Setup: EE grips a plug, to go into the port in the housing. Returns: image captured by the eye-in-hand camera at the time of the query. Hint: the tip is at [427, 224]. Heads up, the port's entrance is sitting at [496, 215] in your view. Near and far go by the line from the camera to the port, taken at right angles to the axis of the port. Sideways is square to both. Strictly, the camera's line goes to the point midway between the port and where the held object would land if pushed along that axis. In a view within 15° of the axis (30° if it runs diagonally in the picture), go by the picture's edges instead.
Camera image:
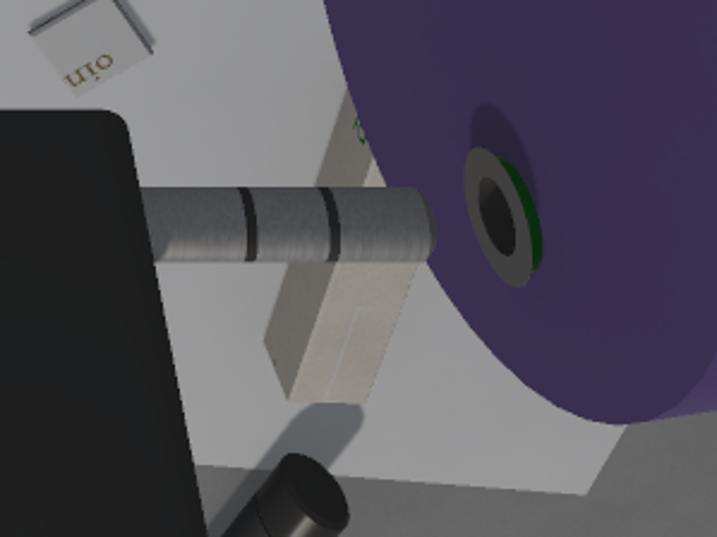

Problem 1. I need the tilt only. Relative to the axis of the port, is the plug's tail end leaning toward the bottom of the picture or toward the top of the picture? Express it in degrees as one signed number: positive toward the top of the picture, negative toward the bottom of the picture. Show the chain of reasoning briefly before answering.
Tip at [427, 224]
20 mm back along its center line: [211, 224]
If it were straight, that would be at [217, 253]
The difference has a component of 30.1 px toward the top of the picture
At about 12.2 px/mm, that's 30.1 / 12.2 = 2.5 mm
Its tail end leans asin(2.5 / 20) = 7° that way, so its tip points toward the bottom of the picture
=> 7
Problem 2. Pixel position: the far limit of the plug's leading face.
[419, 225]
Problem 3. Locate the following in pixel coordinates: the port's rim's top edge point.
[485, 176]
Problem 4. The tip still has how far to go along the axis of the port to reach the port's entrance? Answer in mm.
7.9 mm
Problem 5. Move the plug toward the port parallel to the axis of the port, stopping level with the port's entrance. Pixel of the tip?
[508, 212]
